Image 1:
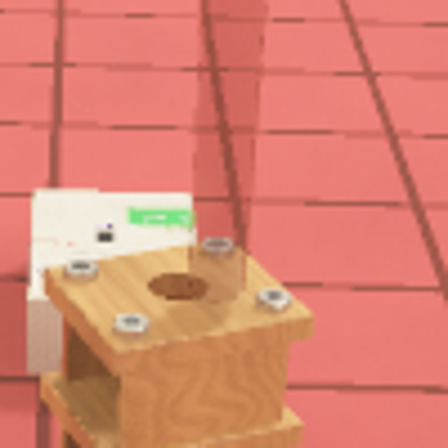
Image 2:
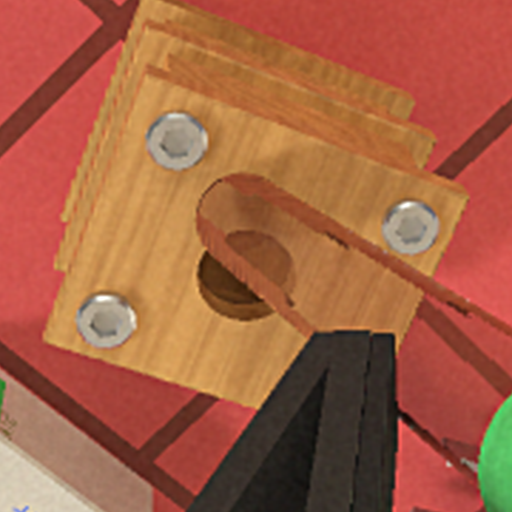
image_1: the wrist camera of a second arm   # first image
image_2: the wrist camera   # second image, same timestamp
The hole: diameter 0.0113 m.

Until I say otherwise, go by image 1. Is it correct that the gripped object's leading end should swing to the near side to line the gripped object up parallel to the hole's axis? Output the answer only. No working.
Yes
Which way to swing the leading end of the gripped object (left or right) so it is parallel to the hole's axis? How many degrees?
0°
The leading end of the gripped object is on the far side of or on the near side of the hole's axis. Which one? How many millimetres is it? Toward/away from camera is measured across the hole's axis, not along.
Near side, 4.7 mm
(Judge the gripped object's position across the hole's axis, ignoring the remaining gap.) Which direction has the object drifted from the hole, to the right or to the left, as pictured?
It has drifted to the right.
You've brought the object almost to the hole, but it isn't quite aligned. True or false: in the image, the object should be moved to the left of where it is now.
True
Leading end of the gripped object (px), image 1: (216,286)
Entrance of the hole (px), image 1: (178,286)
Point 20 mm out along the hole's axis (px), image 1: (184,187)
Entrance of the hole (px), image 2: (246,276)
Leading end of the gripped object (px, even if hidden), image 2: (239,217)
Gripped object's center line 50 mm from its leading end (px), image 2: (388,325)
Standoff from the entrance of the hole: 2.9 mm
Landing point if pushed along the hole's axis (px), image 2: (238,208)
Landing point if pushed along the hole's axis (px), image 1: (214,300)
